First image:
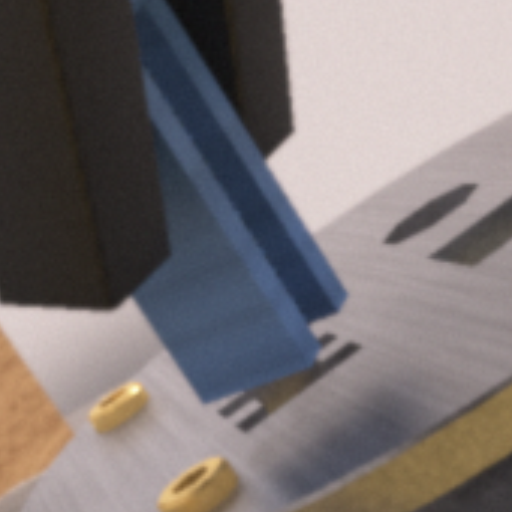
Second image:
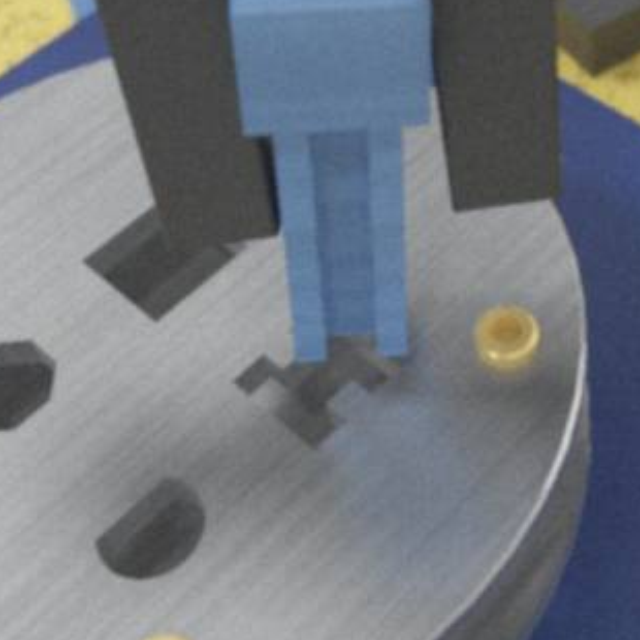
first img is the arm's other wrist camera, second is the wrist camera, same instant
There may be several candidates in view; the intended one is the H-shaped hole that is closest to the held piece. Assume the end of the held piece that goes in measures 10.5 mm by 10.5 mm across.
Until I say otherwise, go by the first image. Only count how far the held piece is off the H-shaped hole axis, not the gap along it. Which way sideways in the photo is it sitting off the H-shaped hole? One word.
right

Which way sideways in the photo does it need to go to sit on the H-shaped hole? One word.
left

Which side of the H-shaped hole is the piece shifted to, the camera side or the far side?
The camera side, 5.2 mm.

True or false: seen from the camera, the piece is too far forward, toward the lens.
True

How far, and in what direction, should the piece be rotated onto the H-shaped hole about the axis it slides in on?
41 degrees counterclockwise

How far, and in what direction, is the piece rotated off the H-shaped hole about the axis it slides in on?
41 degrees clockwise

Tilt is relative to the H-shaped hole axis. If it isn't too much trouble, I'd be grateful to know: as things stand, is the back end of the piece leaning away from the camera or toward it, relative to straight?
Toward

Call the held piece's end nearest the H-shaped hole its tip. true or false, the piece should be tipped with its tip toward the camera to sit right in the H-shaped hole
true

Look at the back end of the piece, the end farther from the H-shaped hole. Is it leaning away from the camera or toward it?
Toward it
